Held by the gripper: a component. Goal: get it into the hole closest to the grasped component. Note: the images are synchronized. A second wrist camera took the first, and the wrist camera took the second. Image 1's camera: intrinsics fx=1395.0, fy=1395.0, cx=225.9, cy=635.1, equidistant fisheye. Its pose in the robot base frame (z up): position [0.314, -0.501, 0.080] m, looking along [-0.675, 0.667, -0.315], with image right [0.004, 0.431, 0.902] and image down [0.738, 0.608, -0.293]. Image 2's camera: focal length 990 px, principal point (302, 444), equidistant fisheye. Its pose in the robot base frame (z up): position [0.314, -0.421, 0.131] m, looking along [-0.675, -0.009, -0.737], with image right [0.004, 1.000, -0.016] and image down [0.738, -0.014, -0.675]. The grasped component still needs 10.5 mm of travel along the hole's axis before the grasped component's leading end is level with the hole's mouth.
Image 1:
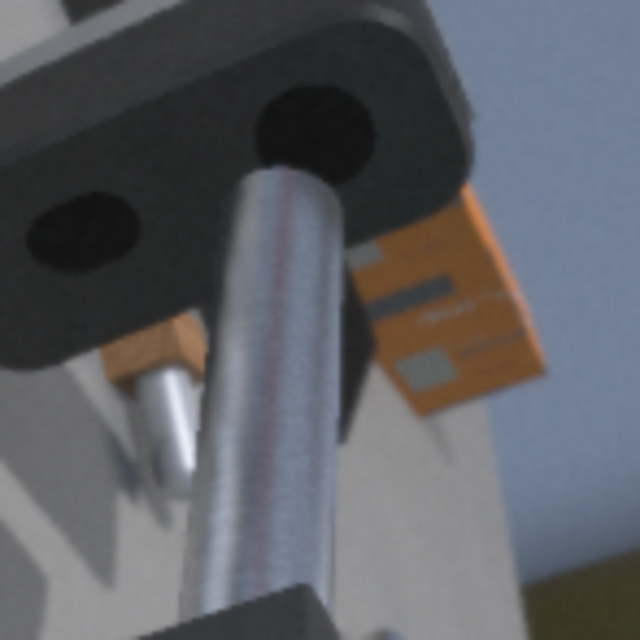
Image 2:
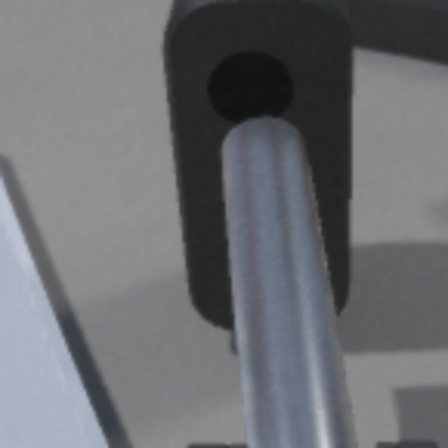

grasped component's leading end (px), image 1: (281, 215)
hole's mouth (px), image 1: (314, 138)
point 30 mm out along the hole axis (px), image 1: (332, 279)
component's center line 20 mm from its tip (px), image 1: (273, 340)
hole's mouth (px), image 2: (250, 89)
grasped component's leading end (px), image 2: (263, 151)
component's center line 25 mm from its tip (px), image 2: (278, 263)
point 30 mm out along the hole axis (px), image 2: (242, 190)
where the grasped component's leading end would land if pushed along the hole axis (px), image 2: (265, 119)
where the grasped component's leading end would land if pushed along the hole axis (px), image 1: (278, 170)

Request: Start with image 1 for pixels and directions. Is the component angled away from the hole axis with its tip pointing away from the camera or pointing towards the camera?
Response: towards

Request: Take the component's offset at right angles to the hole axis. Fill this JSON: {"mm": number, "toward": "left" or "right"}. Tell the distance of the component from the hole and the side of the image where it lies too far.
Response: {"mm": 5, "toward": "left"}

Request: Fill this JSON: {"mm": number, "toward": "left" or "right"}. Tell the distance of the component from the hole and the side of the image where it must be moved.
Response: {"mm": 5, "toward": "right"}

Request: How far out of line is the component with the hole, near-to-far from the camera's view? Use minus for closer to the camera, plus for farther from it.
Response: +4 mm

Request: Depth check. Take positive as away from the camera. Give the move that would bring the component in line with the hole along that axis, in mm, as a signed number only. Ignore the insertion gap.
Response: -4

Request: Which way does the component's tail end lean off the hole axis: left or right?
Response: left

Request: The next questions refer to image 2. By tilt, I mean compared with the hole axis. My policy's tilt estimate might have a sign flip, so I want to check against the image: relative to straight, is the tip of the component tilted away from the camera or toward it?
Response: The tip is tilted toward the camera.

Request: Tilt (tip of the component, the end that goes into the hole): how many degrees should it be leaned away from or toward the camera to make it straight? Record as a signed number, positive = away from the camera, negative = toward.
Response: 7°
